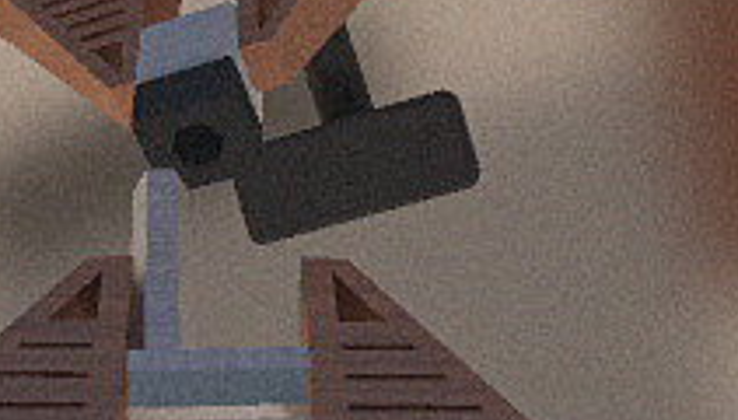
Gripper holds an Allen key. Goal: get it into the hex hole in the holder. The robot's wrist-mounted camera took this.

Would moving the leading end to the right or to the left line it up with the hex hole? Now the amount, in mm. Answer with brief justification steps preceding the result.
Leading end at (160, 189), hex hole at (197, 147)
Gap along the axis ≈ 10.8 mm
Pushed straight in, it lands at (164, 134)
Its miss has a component of 33.2 px to the left
Scale that way ≈ 8.32 px/mm
Offset = 33.2 / 8.32 = 4.0 mm
=> 4.0 mm right

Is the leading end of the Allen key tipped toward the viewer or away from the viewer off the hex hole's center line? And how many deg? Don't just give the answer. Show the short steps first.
Leading end at (160, 189)
30 mm back along its center line: (163, 342)
If it were straight, that would be at (145, 381)
The difference has a component of 37.0 px toward the viewer
At about 7.84 px/mm, that's 37.0 / 7.84 = 4.7 mm
Its tail end leans asin(4.7 / 30) = 9° that way, so its leading end points away from the viewer
=> 9° away

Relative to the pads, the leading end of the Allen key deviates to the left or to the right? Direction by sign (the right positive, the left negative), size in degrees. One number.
-3

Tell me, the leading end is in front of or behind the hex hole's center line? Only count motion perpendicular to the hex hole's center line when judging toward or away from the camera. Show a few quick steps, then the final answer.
Leading end at (160, 189), hex hole at (197, 147)
Gap along the axis ≈ 10.8 mm
Pushed straight in, it lands at (164, 134)
Its miss has a component of 10.3 px toward the viewer
Scale that way ≈ 6.83 px/mm
Offset = 10.3 / 6.83 = 1.5 mm
=> in front

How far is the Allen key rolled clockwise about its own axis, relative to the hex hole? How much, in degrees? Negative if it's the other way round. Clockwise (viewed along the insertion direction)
20

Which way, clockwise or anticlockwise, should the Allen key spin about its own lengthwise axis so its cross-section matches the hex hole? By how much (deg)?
20° anticlockwise
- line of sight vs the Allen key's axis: 28°
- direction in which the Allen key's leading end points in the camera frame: [-0.04, -0.40, 0.91]
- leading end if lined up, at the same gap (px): (195, 201)
